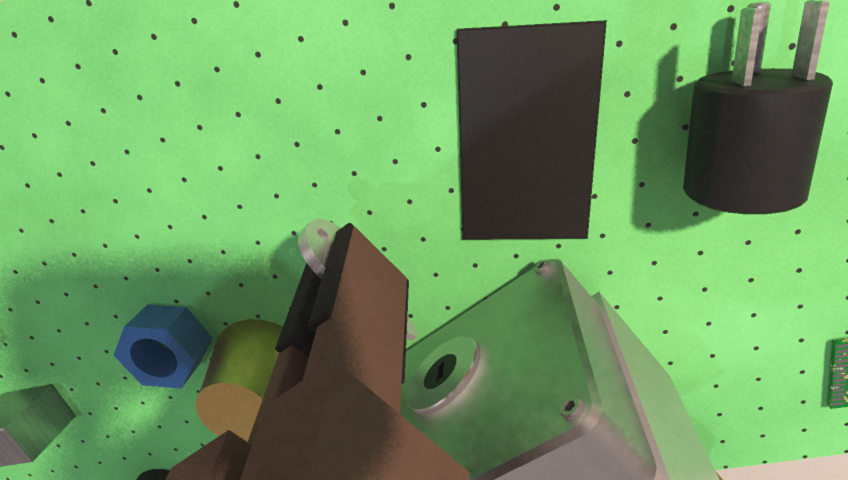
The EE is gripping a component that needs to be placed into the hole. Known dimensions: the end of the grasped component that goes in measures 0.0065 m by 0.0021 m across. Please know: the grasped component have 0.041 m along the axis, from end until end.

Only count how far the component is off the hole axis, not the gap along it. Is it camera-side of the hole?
Yes.
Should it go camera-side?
No.
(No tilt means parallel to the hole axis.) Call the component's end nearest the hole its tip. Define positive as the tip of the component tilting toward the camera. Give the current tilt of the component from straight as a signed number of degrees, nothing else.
8
